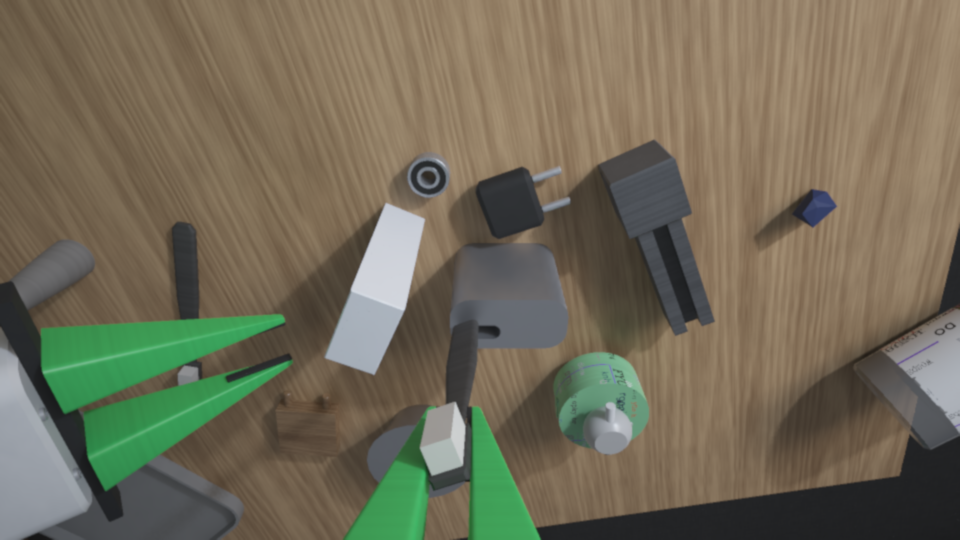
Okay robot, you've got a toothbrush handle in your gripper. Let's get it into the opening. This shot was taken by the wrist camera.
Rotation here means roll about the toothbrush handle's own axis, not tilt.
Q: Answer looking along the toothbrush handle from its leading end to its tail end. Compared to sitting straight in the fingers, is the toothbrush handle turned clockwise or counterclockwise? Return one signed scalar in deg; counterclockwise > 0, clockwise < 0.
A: -20
